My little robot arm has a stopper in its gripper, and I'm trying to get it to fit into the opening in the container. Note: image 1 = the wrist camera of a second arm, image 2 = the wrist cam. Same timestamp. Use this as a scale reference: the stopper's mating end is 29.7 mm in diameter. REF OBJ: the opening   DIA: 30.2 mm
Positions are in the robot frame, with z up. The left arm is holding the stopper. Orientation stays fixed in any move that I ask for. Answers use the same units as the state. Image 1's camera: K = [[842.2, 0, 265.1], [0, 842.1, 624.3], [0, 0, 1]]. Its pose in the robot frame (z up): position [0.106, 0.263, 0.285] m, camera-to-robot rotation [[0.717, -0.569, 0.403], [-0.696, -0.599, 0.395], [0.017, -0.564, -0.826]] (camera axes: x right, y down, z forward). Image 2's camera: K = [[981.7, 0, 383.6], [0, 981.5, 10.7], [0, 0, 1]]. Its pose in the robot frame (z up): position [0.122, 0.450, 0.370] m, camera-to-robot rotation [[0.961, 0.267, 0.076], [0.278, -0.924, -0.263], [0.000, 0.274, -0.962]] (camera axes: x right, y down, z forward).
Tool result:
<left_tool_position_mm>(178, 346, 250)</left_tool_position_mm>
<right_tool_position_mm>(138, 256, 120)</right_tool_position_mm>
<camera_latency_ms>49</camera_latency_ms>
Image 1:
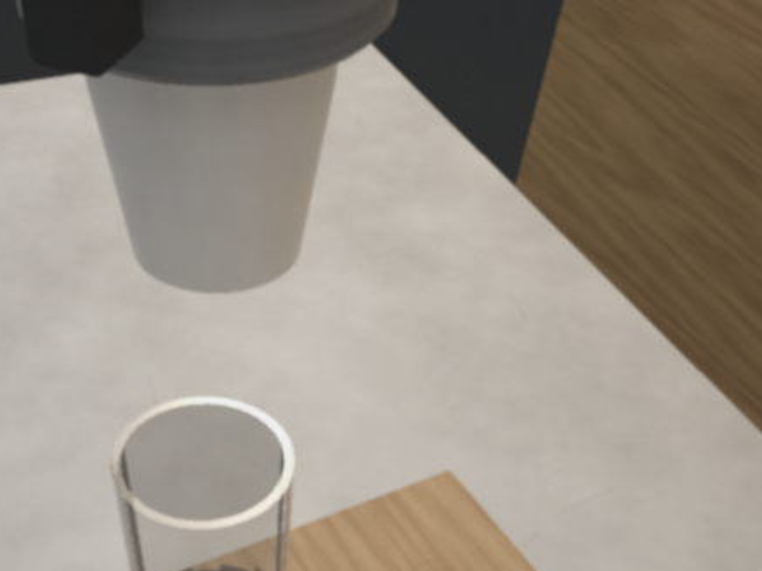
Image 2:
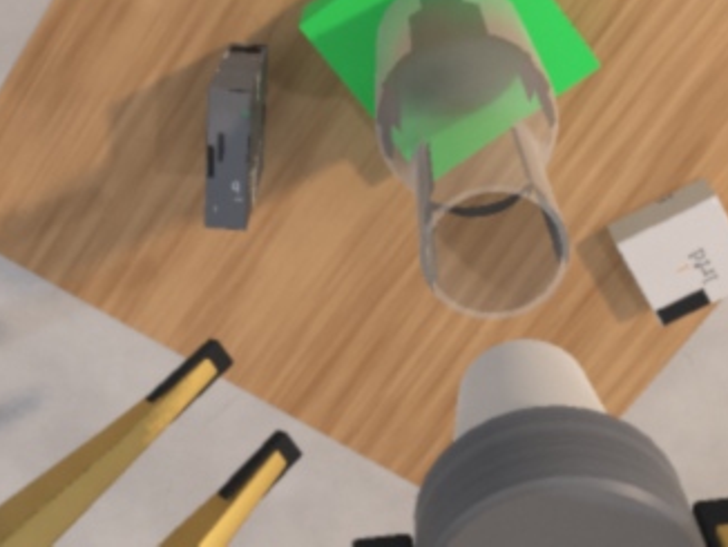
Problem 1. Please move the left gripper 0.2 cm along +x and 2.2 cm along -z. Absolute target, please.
(180, 346, 228)
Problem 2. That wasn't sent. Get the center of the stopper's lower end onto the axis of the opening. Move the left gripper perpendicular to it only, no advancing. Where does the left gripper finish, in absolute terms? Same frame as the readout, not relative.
(176, 350, 250)
